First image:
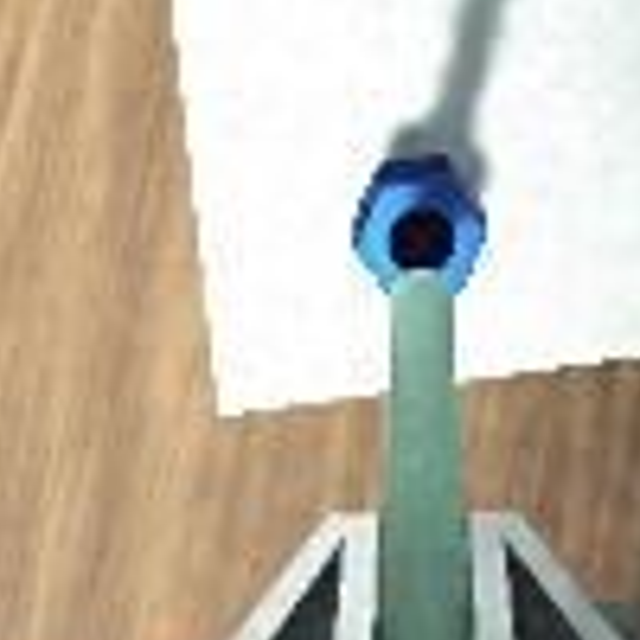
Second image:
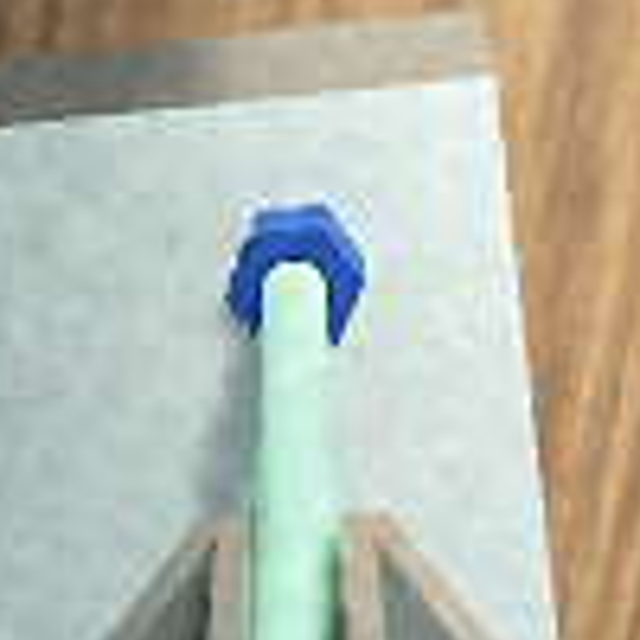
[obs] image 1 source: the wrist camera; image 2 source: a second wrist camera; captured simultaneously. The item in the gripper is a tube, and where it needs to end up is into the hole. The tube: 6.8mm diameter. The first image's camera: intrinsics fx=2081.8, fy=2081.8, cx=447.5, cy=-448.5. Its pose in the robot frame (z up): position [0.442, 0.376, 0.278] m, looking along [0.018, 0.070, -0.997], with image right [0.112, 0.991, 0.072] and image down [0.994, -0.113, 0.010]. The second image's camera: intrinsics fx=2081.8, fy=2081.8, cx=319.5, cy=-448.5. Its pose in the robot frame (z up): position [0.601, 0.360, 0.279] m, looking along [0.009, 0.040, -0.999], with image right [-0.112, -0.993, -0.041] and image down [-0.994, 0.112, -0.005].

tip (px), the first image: (421, 299)
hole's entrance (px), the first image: (421, 241)
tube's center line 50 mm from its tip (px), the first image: (423, 518)
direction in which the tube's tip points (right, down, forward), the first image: [-0.02, 0.00, 1.00]
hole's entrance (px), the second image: (294, 292)
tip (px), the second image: (293, 293)
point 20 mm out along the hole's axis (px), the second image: (283, 361)
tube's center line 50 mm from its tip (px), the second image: (295, 509)
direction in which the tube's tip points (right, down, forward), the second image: [-0.02, 0.00, 1.00]
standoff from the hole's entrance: 9.1 mm
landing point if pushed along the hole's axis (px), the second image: (298, 264)
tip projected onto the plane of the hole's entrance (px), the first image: (417, 269)
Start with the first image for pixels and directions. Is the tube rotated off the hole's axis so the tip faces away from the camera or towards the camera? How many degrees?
away, 1 degree
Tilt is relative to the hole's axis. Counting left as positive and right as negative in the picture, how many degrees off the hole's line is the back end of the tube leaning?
3°
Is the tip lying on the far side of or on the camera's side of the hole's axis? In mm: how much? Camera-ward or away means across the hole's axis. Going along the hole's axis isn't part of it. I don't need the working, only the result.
far side, 3.0 mm
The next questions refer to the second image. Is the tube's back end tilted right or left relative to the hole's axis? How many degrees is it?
right, 3 degrees
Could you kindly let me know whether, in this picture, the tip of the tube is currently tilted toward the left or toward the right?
The tip is tilted toward the left.
